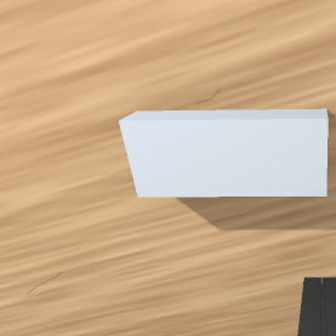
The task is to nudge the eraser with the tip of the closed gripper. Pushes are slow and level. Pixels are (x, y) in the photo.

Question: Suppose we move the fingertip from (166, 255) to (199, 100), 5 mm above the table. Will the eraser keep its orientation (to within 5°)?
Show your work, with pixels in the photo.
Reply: In the photo, it goes mostly up.
The center of mass is at (231, 153).
The push's line passes left of the center of mass.
Pushing up, left of the center of mass, turns it clockwise.
Answer: No
